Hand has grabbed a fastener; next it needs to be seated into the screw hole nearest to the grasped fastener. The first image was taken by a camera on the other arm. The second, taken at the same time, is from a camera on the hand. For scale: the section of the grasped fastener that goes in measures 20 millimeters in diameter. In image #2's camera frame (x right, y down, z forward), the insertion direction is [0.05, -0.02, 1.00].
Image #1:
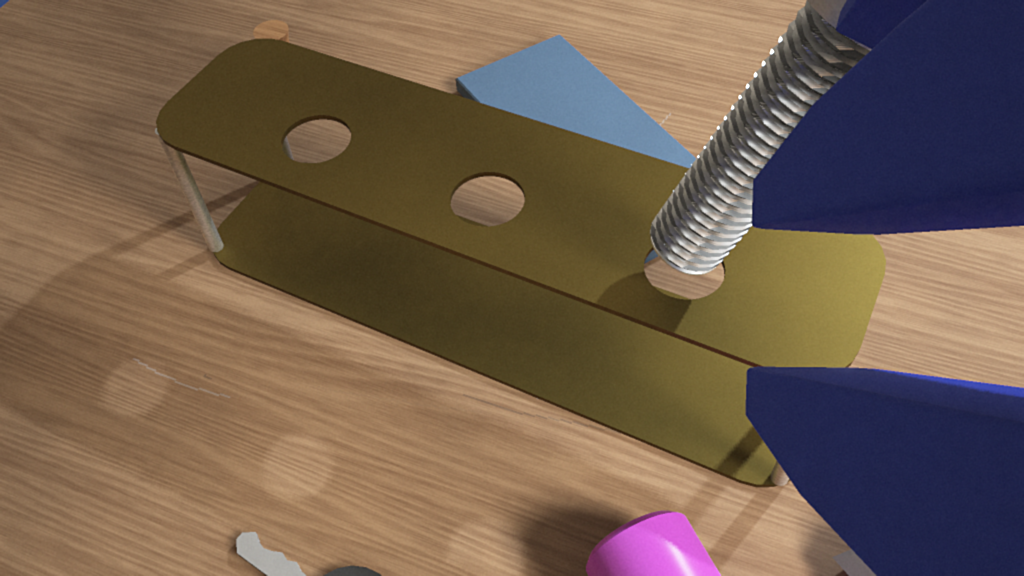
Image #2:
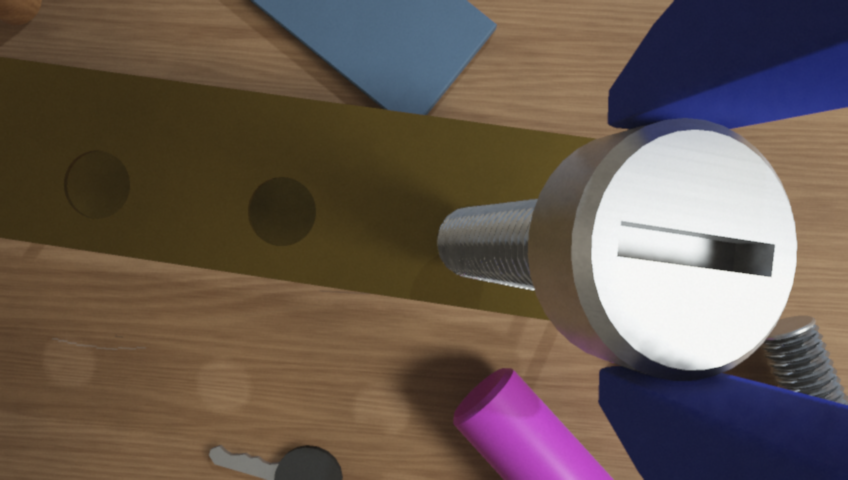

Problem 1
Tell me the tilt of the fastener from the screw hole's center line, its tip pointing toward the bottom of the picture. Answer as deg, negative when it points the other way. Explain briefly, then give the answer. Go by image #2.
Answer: Tip at (469, 242)
50 mm back along its center line: (548, 245)
If it were straight, that would be at (472, 247)
The difference has a component of 2.3 px toward the top of the picture
At about 4.8 px/mm, that's 2.3 / 4.8 = 0.5 mm
Its back end leans asin(0.5 / 50) = 1° that way, so its tip points toward the bottom of the picture
So: 1
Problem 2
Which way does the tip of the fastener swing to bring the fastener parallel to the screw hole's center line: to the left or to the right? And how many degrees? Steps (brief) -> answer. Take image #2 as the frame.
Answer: Tip at (469, 242)
50 mm back along its center line: (548, 245)
If it were straight, that would be at (472, 247)
The difference has a component of 77.6 px to the right
At about 4.83 px/mm, that's 77.6 / 4.83 = 16.1 mm
Its back end leans asin(16.1 / 50) = 19° that way, so its tip points to the left
So: right, 19°
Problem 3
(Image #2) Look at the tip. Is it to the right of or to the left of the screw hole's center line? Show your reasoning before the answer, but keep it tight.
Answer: Tip at (469, 242), screw hole at (471, 239)
Gap along the axis ≈ 9.9 mm
Pushed straight in, it lands at (468, 241)
Its miss has a component of 3.2 px to the left
Scale that way ≈ 3.38 px/mm
Offset = 3.2 / 3.38 = 0.9 mm
So: left
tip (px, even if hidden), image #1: (684, 243)
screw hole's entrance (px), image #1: (684, 267)
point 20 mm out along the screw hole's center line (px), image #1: (694, 214)
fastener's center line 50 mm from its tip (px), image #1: (790, 107)
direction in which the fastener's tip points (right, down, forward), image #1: [-0.27, 0.51, 0.81]
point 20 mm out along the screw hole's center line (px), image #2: (473, 240)
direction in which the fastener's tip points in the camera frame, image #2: [-0.27, -0.01, 0.96]
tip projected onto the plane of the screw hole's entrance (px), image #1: (680, 268)
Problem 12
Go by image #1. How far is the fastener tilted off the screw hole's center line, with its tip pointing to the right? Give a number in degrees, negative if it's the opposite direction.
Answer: -19
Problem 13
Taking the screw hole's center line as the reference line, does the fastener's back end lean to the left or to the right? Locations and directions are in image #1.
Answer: right
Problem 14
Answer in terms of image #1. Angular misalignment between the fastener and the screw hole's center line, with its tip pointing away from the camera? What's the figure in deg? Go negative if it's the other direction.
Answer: 1
